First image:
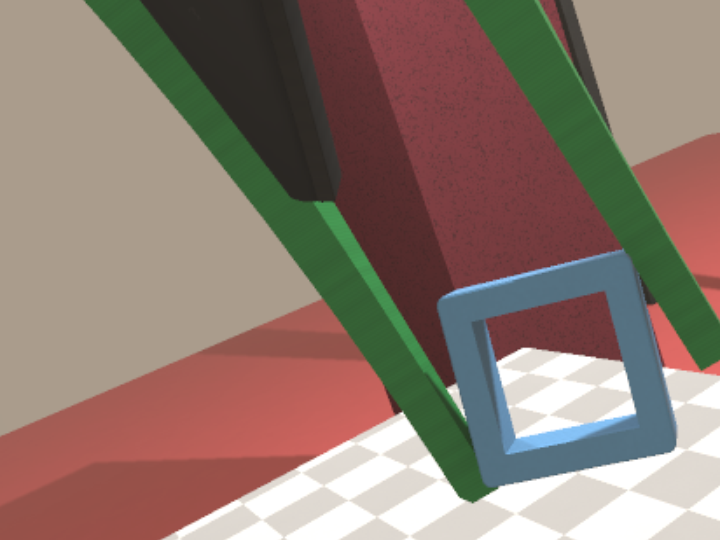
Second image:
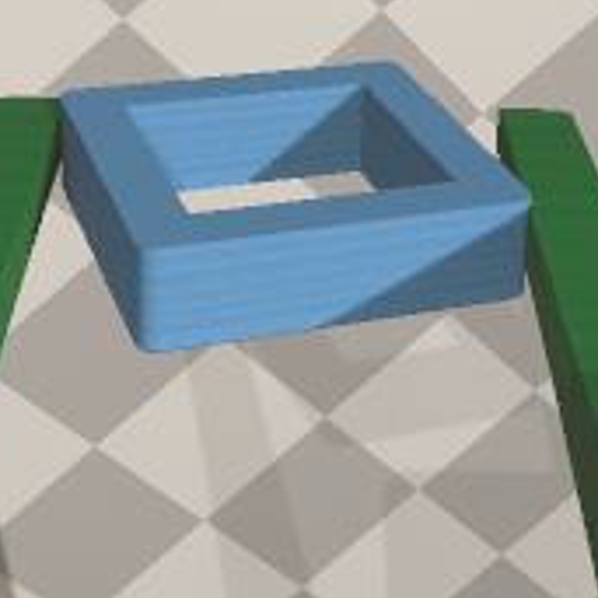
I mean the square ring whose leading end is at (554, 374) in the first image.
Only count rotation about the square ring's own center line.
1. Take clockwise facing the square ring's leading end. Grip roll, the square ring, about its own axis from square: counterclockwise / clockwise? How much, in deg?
18.1 degrees clockwise
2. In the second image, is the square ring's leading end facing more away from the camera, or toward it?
away
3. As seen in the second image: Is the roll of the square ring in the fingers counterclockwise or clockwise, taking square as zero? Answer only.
counterclockwise
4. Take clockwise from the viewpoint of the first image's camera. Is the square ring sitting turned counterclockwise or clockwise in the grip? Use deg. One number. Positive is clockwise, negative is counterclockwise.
18.1
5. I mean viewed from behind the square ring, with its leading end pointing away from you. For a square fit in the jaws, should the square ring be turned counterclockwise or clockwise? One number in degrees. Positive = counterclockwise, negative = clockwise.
-18.1
